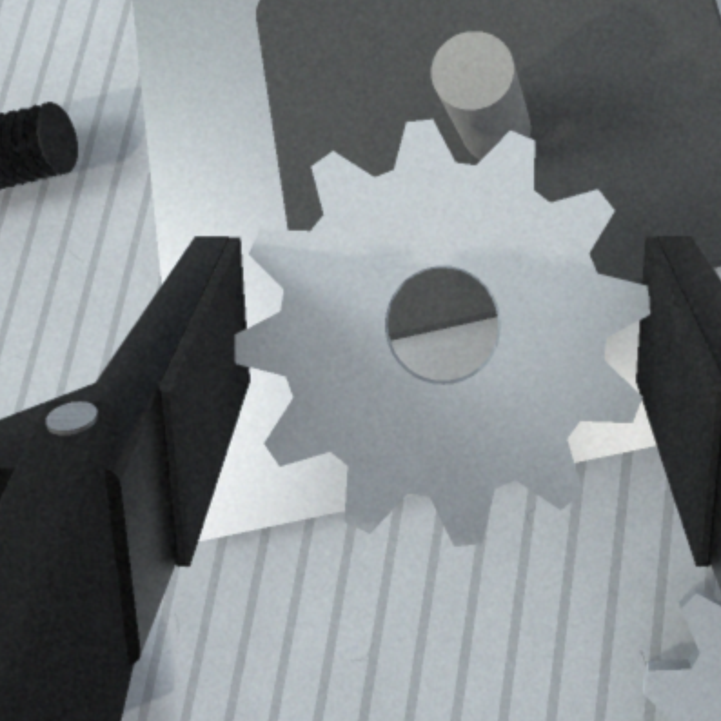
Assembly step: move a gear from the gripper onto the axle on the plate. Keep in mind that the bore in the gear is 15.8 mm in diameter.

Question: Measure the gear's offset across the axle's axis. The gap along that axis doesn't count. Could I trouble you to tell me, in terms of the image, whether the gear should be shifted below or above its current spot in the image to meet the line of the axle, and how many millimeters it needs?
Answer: Above, 41.3 mm
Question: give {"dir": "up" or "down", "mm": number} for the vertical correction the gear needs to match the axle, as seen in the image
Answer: {"dir": "up", "mm": 41.3}
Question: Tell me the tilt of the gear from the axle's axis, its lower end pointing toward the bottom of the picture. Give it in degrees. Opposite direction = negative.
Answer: -6.6
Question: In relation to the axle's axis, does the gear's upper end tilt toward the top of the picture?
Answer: No
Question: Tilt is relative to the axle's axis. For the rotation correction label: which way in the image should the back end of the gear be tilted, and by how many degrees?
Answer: Left, 9.4°
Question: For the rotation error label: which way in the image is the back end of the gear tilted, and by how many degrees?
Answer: Right, 9.4°
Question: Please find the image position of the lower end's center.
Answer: (443, 323)
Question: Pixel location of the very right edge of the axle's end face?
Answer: (513, 67)
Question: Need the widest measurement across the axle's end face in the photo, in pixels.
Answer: 83 px
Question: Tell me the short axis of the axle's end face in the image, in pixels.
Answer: 77 px
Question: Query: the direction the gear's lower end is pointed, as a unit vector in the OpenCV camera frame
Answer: [0.00, 0.19, 0.98]
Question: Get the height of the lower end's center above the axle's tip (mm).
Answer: 7.8 mm
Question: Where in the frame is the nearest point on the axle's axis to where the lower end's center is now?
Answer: (465, 53)
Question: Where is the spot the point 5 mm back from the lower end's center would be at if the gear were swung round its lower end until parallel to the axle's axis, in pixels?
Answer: (437, 320)
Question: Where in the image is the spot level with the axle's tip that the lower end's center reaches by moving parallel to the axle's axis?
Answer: (451, 328)
